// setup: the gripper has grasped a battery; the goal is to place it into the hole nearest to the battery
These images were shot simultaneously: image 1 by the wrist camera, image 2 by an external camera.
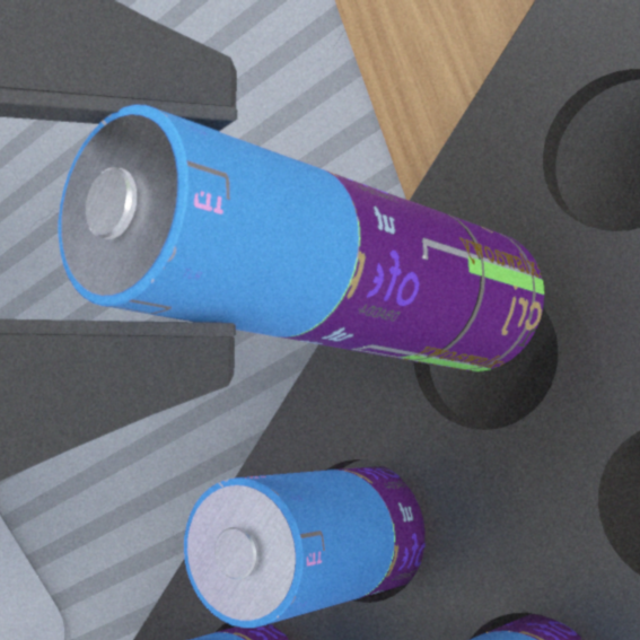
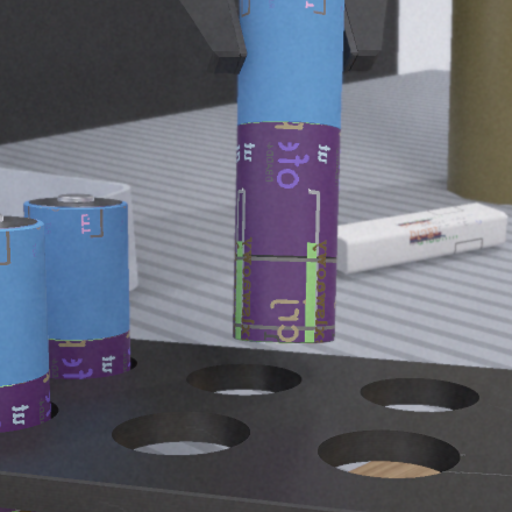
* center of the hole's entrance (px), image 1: [482, 353]
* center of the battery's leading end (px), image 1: [479, 301]
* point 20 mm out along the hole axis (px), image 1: [426, 347]
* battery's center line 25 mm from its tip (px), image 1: [379, 275]
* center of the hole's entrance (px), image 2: [244, 378]
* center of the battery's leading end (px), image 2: [283, 340]
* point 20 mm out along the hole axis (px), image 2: [245, 283]
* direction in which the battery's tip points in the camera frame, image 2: [-0.03, 1.00, 0.07]
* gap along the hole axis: 8 mm
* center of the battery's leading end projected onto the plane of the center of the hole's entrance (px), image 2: [283, 379]
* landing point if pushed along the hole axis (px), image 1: [501, 306]
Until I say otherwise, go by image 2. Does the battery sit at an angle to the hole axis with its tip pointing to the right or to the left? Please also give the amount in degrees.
1° left
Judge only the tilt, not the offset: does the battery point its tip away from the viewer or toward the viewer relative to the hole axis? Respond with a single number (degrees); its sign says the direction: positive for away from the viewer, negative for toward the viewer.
-9
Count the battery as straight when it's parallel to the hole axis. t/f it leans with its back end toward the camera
false
